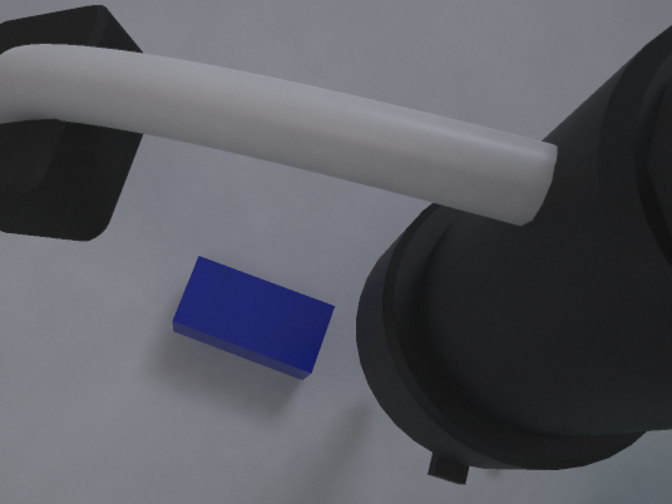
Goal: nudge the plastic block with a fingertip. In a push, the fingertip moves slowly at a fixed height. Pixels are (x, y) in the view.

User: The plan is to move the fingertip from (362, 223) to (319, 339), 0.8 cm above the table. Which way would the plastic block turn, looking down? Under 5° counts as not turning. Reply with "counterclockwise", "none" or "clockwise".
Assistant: clockwise
